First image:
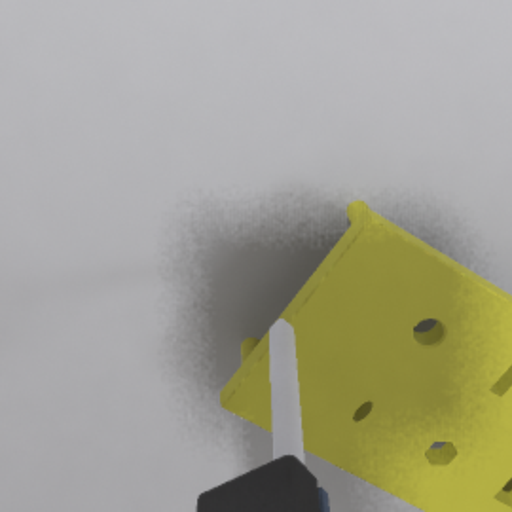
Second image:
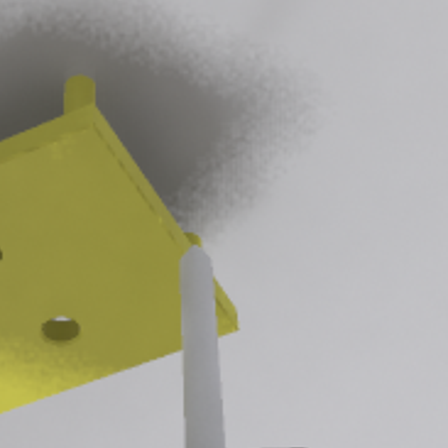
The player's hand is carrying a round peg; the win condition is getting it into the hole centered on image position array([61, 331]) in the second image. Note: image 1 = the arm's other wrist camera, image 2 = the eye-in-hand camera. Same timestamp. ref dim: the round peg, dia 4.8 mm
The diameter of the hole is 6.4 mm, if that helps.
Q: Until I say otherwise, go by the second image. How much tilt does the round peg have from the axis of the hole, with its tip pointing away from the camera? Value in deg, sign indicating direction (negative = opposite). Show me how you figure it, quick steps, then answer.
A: If it were straight, the round peg would be seen about 50° from end-on
It's seen about 43° from end-on
Its rear end leans 50 - 43 = 7° closer to the camera, so its tip points farther from the camera
Final answer: 7
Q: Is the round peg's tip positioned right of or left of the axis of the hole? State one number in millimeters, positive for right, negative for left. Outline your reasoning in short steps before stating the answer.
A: Tip at (195, 248), hole at (61, 331)
Gap along the axis ≈ 3.8 mm
Pushed straight in, it lands at (192, 228)
Its miss has a component of 134.4 px right
Scale that way ≈ 6.24 px/mm
Offset = 134.4 / 6.24 = 21.5 mm
Final answer: 21.5
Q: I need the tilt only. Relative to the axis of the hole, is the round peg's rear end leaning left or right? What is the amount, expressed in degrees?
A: 3 deg left
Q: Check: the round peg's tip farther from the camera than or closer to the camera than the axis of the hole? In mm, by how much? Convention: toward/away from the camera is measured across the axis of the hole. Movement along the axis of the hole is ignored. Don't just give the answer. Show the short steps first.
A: The second image: tip at (195, 248), hole at (61, 331)
The first image: tip at (280, 321), hole at (429, 333)
Let g be the gap along the axis, d the offset away from the second image's camera, and s the offset to the right in the second image
s ≈ 21.5 mm
In the second image it looks -11.5 mm out along the axis: 0.81 g + 0.58 d - 0.05 s = -11.5
In the first image it looks -24.8 mm across the axis (right is positive): 1.0 d - 0.08 s = -24.8
Solving: g = 3.7 mm, d = -23.1 mm
Final answer: 23.1 mm closer
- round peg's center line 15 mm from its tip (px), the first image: (284, 383)
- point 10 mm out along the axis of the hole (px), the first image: (445, 368)
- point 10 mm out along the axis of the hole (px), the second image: (58, 389)
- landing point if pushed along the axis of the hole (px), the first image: (278, 308)
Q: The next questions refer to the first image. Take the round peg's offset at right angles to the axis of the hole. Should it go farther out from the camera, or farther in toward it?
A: Farther out from the camera, 16.3 mm.
